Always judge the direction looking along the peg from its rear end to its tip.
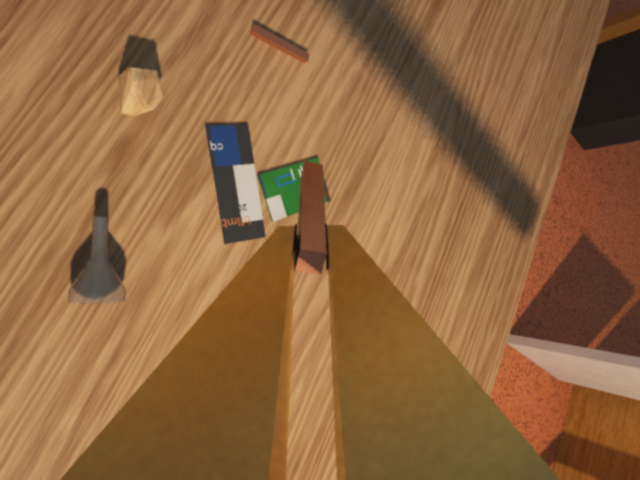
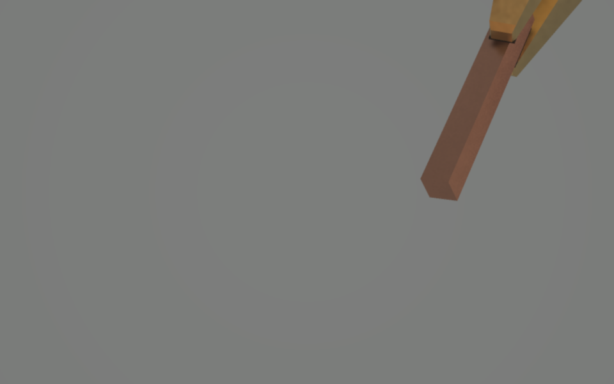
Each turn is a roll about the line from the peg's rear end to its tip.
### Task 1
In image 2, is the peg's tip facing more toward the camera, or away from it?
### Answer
Toward
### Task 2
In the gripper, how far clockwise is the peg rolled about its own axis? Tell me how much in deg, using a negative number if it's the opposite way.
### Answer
+13
